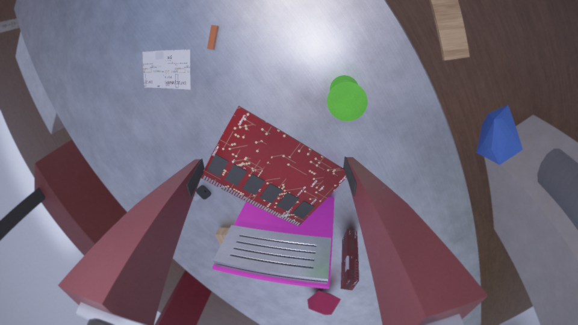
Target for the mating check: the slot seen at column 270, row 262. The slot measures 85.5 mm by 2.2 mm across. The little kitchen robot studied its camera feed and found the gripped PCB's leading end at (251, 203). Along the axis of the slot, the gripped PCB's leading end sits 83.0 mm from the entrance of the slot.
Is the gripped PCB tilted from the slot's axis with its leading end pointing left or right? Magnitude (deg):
left, 33°

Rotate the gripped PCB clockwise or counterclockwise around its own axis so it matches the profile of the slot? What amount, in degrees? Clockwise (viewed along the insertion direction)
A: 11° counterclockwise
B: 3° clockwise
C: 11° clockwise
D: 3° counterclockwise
C

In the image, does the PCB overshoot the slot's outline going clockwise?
No.

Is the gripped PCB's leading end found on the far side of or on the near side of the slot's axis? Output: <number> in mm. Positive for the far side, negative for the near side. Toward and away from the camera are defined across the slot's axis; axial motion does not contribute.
-8.1

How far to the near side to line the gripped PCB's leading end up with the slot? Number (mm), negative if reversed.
-8.1

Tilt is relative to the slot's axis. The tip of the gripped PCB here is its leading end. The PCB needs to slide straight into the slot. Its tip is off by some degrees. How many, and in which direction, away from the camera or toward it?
9 degrees, away from the camera.

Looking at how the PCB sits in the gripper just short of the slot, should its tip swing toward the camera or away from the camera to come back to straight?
Its tip should swing 9° toward the camera.

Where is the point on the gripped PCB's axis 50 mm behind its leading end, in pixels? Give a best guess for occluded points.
(288, 154)

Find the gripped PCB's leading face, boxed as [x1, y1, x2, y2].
[202, 177, 296, 225]

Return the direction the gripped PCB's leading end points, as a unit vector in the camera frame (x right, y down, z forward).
[-0.55, 0.71, 0.44]

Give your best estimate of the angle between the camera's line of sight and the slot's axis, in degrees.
38°

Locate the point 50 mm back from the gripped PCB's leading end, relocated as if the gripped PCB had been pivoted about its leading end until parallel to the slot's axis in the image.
(244, 141)

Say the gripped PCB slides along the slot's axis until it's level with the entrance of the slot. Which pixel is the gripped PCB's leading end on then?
(260, 269)
